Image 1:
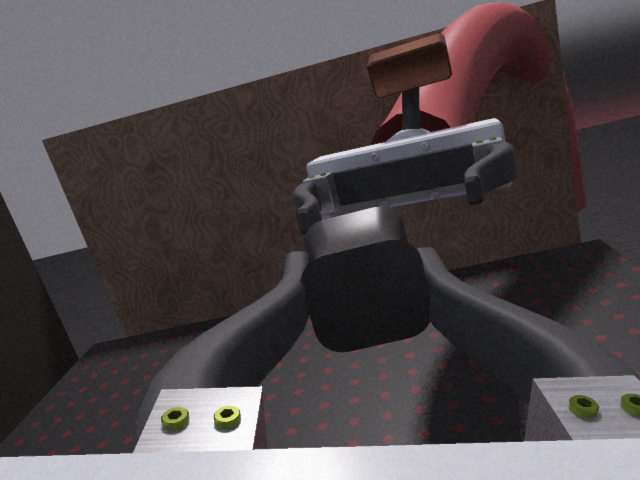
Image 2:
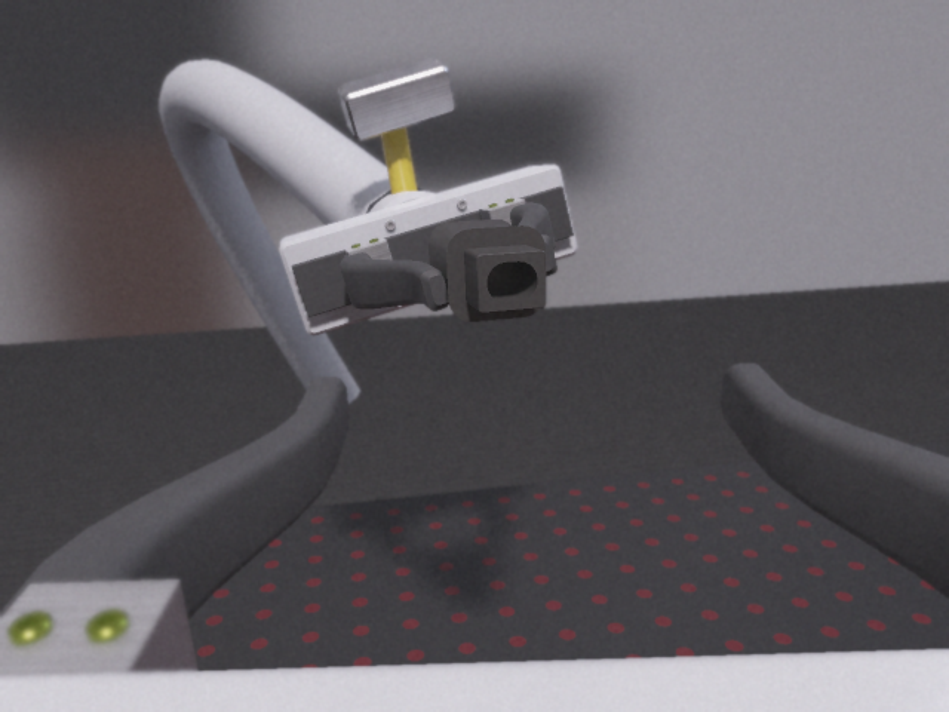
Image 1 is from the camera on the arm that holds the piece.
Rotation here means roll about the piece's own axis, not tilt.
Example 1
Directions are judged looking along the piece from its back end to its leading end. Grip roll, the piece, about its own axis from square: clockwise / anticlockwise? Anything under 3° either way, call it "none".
Anticlockwise
